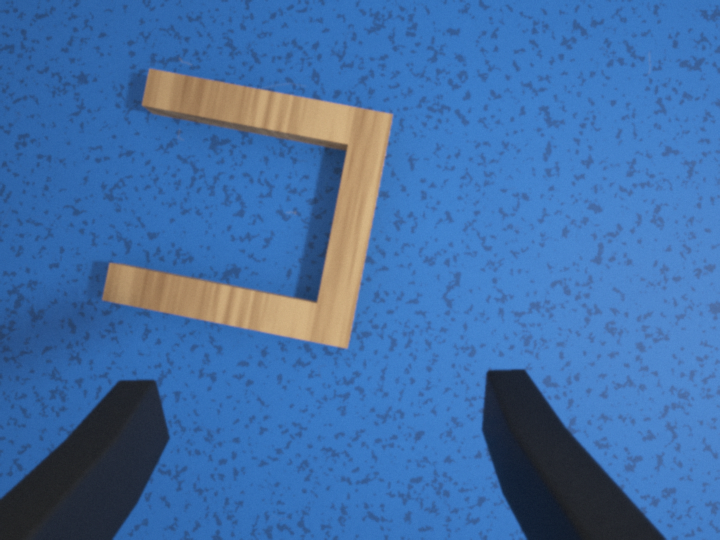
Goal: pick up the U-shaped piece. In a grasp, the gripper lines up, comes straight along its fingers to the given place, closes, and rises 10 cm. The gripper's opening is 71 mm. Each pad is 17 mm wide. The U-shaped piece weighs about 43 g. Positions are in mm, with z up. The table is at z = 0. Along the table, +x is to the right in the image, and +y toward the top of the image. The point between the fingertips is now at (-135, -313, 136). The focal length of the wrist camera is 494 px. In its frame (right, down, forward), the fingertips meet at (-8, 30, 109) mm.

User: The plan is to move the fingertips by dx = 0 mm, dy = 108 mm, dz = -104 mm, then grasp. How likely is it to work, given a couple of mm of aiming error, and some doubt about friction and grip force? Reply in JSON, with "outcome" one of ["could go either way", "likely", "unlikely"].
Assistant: {"outcome": "unlikely"}

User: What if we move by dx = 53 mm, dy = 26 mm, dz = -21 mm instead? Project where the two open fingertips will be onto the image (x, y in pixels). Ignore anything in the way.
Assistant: (396, 292) and (668, 284)

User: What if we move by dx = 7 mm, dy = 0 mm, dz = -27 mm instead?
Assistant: (228, 385) and (485, 377)
